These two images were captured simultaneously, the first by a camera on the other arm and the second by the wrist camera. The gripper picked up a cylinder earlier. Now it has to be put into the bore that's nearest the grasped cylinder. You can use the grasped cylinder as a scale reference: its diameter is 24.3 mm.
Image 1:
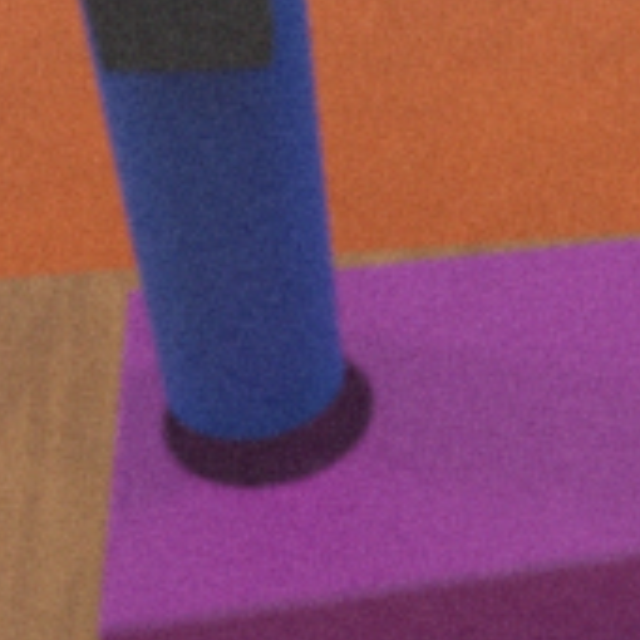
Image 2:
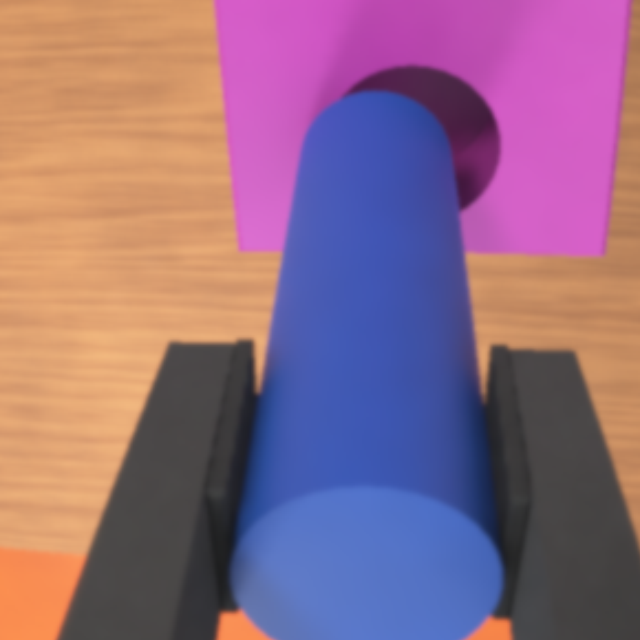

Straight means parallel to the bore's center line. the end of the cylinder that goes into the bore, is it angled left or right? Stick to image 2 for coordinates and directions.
left

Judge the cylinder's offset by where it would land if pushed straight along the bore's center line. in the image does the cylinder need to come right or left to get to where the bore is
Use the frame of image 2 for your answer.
right

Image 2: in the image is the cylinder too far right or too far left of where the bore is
too far left

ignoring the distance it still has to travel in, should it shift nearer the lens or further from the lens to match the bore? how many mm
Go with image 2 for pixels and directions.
nearer the lens, 2 mm
